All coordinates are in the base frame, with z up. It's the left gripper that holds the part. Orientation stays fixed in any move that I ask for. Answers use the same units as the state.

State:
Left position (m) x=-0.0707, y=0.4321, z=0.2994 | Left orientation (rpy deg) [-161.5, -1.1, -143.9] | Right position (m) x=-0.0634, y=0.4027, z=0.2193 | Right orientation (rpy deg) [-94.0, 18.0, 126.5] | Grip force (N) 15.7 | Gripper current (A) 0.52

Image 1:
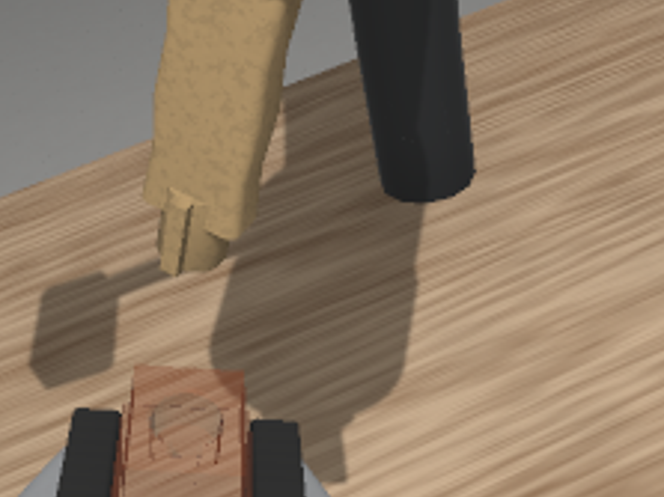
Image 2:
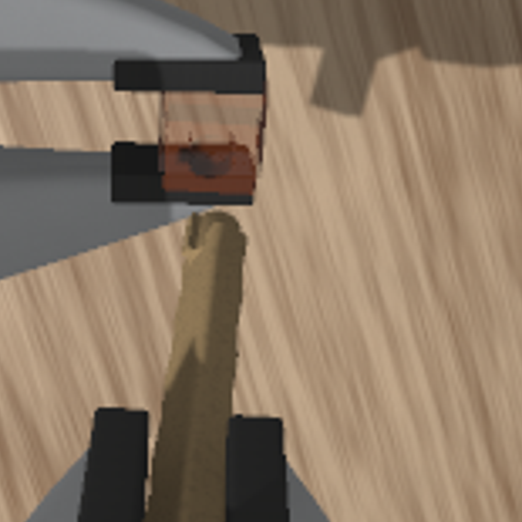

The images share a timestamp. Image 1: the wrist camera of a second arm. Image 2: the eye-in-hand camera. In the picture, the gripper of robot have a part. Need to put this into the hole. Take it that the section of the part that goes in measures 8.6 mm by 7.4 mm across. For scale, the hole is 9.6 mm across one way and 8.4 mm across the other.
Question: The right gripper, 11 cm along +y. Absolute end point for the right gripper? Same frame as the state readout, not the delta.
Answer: x=-0.0634, y=0.5127, z=0.2193
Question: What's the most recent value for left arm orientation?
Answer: [-161.5, -1.1, -143.9]
